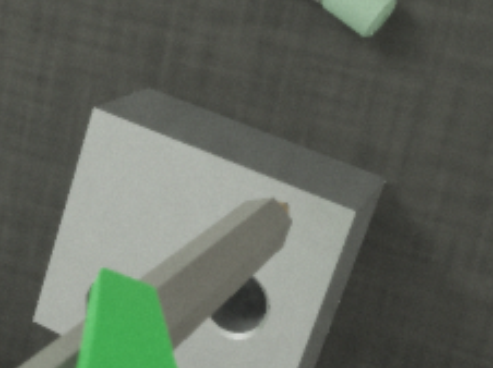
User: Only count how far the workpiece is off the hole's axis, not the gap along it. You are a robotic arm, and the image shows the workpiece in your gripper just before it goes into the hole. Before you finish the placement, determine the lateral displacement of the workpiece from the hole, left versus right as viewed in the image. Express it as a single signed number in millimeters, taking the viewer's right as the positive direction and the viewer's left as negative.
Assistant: +12.2 mm
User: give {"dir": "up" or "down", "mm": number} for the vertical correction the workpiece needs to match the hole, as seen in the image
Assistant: {"dir": "down", "mm": 23.3}
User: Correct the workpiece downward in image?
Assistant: Yes
